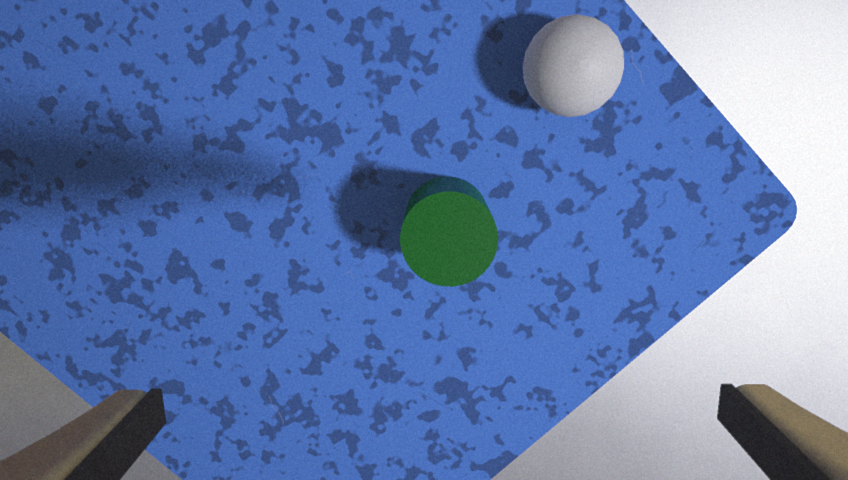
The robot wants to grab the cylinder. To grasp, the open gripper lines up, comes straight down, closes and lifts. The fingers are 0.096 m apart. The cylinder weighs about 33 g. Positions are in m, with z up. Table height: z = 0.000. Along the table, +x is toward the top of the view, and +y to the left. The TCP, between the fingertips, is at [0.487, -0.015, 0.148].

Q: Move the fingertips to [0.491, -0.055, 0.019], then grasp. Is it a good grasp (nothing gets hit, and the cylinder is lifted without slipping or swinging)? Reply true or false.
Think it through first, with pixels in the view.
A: Open fingertips: [415, 224] and [667, 220]
Their height above the table: 0.019 m
Way in: a finger hits the cylinder at [412, 244].
Answer: false

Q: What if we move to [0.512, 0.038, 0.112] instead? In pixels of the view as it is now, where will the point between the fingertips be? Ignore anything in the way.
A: [203, 218]

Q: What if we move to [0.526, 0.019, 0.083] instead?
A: [310, 142]

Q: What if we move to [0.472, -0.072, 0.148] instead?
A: [757, 479]

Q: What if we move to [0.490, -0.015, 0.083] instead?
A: [436, 274]
